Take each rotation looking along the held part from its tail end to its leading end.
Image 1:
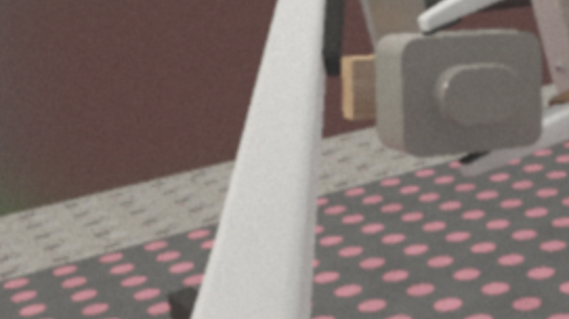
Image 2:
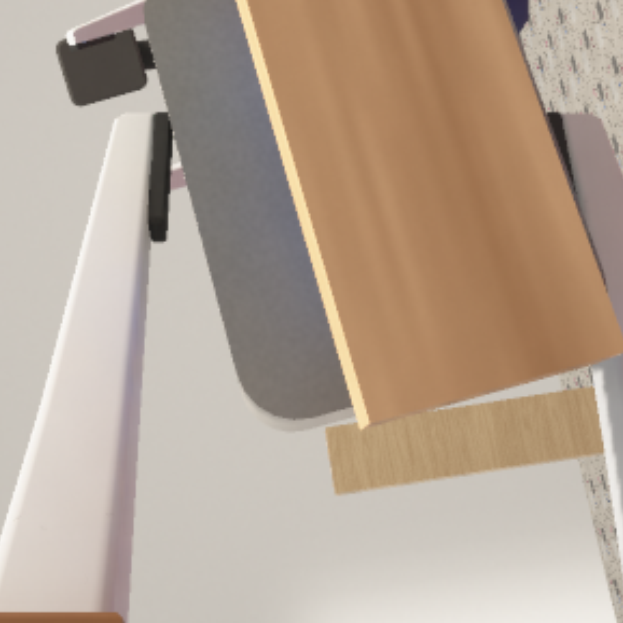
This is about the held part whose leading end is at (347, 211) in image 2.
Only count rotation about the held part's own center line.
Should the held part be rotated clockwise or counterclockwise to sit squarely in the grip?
Clockwise
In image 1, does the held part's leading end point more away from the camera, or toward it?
Toward
